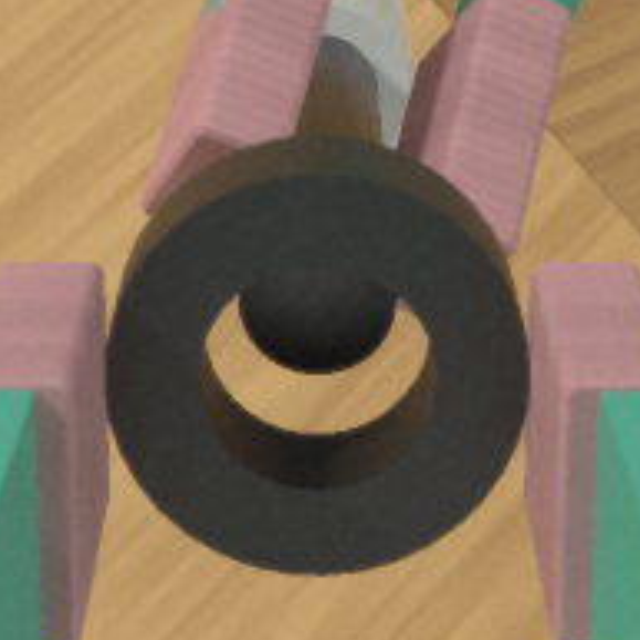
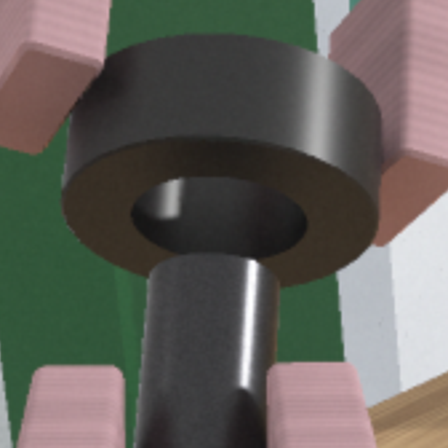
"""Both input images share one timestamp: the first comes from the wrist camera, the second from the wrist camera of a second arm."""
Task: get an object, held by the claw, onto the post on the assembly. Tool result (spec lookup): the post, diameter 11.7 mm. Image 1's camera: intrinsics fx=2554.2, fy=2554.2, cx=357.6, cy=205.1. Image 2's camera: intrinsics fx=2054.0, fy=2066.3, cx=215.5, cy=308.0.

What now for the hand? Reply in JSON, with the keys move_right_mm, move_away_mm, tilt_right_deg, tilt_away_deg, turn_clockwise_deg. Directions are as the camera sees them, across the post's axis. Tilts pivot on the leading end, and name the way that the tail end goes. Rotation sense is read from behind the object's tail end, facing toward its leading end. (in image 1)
{"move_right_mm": 0.0, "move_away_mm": 0.0, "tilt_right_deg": 0, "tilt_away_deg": 0, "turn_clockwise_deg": 0}

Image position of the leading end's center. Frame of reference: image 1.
[317, 328]

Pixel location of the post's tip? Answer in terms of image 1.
[317, 300]

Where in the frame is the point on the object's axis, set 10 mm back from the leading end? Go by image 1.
[317, 377]

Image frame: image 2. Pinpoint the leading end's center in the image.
[219, 220]

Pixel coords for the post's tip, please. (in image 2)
[214, 283]

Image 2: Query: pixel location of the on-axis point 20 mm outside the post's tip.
[228, 90]

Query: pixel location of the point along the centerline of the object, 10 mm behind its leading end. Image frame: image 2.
[226, 124]

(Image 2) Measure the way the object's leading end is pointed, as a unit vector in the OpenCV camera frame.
[-0.07, 0.90, -0.44]

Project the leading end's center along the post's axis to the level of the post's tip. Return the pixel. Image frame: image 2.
[214, 283]

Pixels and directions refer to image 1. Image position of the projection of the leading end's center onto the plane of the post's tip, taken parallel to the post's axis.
[317, 300]
